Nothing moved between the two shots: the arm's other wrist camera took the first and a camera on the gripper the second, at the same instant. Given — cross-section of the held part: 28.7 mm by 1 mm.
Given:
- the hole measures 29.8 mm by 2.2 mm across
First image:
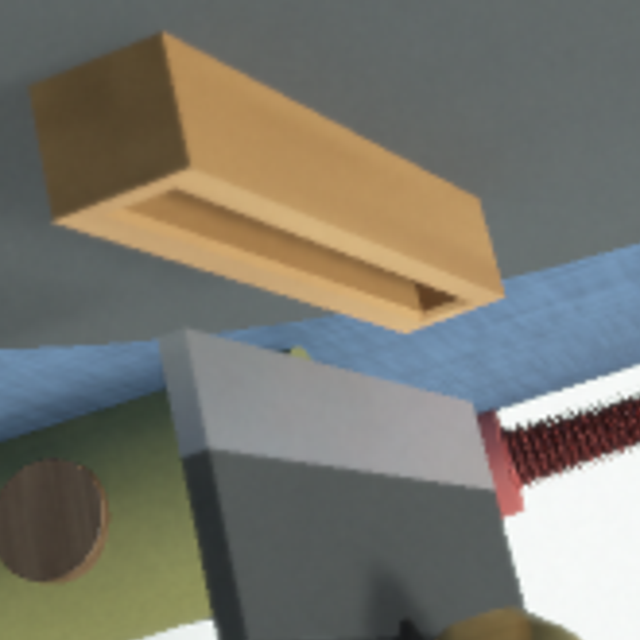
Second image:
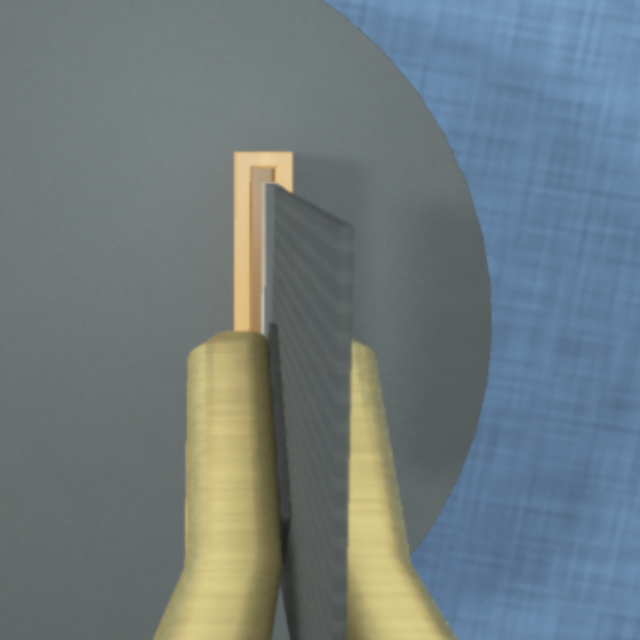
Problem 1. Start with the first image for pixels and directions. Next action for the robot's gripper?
It's lined up and straight, so guide it straight in.
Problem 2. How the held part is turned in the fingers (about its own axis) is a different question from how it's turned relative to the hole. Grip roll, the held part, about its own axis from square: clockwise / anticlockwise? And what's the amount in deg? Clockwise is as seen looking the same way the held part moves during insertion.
0°
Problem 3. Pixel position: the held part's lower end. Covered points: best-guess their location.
(339, 375)
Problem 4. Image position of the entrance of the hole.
(318, 266)
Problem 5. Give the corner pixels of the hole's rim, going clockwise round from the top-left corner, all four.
(116, 213), (171, 192), (465, 303), (423, 318)
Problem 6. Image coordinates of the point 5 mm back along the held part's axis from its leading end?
(369, 502)
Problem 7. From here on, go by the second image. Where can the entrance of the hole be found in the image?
(263, 321)
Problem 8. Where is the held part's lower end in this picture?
(266, 337)
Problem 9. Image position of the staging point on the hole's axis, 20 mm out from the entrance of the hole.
(282, 376)
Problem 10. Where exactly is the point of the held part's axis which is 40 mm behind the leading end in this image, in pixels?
(333, 531)
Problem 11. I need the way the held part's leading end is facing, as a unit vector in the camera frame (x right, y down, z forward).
[0.00, -0.11, 0.99]
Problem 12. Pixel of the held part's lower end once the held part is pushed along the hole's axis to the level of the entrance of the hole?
(263, 326)
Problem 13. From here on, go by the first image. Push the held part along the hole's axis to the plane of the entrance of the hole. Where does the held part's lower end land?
(313, 264)
